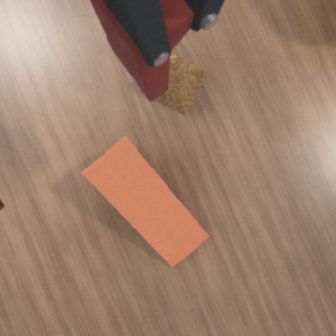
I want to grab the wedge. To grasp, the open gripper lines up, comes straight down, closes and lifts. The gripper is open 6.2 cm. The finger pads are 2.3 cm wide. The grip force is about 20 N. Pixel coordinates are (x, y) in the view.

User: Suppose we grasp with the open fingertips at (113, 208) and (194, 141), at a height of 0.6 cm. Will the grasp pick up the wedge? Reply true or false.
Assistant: true
